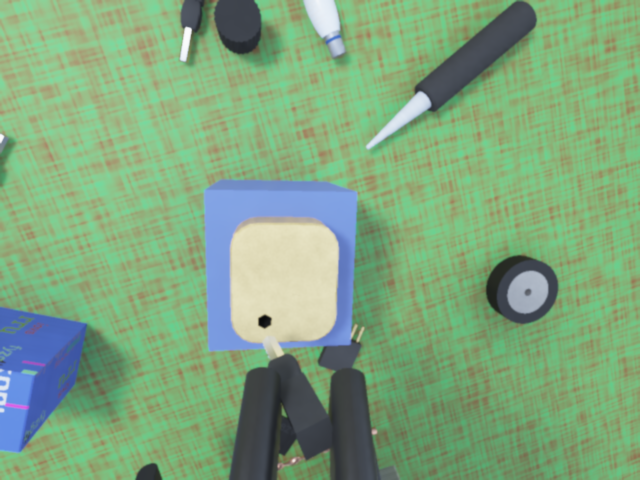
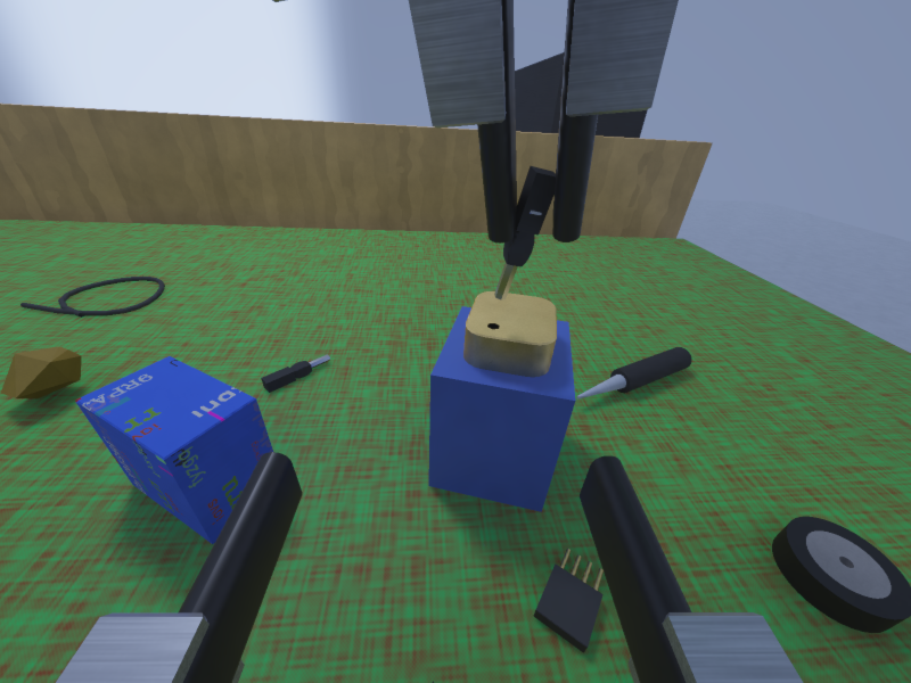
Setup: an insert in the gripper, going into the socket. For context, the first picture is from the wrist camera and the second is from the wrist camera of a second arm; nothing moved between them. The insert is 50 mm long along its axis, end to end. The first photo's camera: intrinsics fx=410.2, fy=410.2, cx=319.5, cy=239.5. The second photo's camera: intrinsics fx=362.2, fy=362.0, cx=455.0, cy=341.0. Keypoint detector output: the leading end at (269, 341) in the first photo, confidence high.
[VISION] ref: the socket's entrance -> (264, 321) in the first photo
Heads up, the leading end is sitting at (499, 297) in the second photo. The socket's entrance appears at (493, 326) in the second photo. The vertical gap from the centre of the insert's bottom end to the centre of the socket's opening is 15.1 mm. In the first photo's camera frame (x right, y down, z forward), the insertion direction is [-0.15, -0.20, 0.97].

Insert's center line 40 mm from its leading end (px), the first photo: (304, 412)
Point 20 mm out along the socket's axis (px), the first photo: (266, 344)
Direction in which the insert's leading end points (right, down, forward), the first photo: [-0.34, -0.23, 0.91]
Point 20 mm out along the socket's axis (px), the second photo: (498, 284)
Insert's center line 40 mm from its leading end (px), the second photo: (534, 201)
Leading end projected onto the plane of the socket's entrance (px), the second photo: (495, 328)
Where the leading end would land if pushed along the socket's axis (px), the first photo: (268, 324)

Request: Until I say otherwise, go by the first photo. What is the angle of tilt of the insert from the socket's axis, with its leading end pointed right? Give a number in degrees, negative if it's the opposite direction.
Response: -11

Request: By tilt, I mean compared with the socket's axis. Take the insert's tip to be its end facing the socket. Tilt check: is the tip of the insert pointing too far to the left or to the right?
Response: left

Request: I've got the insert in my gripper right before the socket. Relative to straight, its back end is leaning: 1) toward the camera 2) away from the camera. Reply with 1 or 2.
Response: 2

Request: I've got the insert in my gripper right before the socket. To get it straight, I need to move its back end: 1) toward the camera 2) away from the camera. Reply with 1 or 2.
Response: 1

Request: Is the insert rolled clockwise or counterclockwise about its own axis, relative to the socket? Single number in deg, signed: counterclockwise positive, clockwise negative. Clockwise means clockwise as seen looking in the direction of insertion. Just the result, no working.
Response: 18

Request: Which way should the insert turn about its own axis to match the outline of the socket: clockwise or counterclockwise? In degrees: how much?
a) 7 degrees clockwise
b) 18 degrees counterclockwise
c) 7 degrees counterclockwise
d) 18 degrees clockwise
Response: d

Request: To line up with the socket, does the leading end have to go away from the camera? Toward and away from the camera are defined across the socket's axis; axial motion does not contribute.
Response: No
